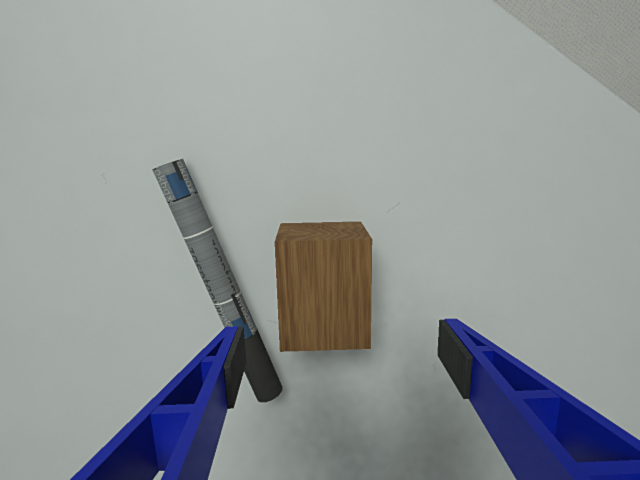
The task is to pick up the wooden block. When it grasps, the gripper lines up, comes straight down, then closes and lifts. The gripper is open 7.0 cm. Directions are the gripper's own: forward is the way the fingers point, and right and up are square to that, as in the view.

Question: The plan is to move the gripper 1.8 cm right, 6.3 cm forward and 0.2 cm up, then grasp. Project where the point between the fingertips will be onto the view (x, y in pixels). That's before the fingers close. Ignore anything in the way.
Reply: [367, 277]

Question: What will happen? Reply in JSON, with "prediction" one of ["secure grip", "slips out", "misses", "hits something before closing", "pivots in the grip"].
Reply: {"prediction": "hits something before closing"}

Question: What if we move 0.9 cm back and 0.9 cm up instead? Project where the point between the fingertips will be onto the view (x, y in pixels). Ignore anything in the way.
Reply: [343, 328]

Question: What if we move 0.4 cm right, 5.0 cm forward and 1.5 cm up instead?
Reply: [341, 260]

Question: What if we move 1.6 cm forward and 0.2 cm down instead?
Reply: [338, 326]

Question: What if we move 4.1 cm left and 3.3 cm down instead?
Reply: [236, 423]

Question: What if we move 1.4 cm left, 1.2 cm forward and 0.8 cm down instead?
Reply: [304, 346]

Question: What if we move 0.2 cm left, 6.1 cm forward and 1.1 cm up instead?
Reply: [327, 262]

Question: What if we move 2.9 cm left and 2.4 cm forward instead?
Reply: [269, 315]
